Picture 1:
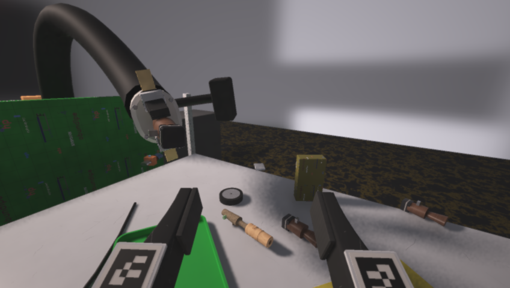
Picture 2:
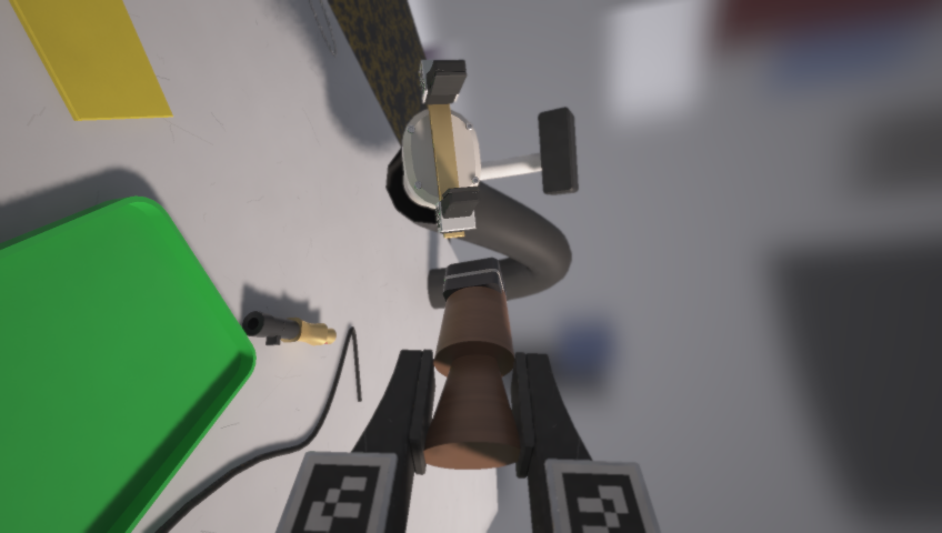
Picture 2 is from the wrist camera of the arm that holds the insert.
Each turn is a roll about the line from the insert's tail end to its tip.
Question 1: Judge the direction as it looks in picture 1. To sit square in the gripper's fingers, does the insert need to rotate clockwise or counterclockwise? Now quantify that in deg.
14.6° counterclockwise
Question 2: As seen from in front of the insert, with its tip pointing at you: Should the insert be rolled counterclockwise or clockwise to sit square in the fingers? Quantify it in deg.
14.6° counterclockwise
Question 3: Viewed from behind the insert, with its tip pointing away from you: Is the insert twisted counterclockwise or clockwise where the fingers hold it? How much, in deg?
14.6° counterclockwise
